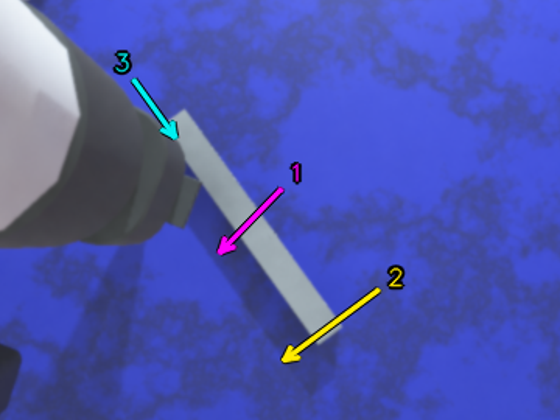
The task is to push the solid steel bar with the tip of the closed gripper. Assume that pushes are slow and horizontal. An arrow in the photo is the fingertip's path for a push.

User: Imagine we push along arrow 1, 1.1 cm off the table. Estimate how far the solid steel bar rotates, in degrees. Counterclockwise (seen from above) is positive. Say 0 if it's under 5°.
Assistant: 28
